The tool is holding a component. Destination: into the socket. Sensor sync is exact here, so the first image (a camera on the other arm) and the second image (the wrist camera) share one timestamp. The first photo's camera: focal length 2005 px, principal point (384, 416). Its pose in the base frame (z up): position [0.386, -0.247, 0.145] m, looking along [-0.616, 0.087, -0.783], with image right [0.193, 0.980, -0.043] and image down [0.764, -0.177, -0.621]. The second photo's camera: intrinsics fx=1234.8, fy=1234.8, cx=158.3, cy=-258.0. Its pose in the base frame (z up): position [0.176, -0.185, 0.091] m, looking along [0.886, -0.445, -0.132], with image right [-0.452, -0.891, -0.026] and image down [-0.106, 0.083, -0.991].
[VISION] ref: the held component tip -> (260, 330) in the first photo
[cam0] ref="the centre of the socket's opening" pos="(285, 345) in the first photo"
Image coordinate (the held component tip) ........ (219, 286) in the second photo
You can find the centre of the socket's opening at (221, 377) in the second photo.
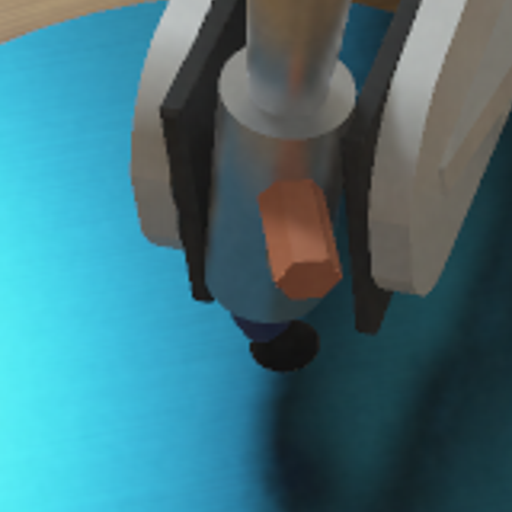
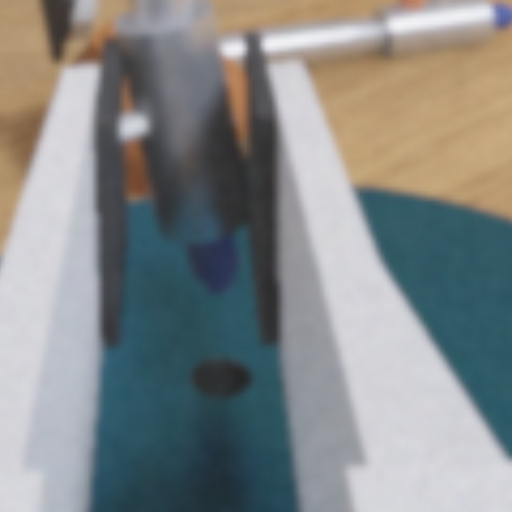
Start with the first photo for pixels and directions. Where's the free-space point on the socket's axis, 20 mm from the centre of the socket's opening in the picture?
(264, 180)

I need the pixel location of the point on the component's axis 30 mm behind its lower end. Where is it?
(289, 74)

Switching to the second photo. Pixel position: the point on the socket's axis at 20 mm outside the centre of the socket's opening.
(217, 183)

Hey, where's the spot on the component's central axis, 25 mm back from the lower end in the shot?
(170, 49)

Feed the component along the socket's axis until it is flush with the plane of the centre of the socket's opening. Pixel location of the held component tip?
(221, 349)

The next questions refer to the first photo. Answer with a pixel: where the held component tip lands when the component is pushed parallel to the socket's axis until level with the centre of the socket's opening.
(267, 382)

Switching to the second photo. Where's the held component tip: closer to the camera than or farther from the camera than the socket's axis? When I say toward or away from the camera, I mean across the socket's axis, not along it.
farther

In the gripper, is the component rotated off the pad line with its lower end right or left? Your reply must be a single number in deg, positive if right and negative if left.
9.9

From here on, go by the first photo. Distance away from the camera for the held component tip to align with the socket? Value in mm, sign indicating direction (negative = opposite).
3.9
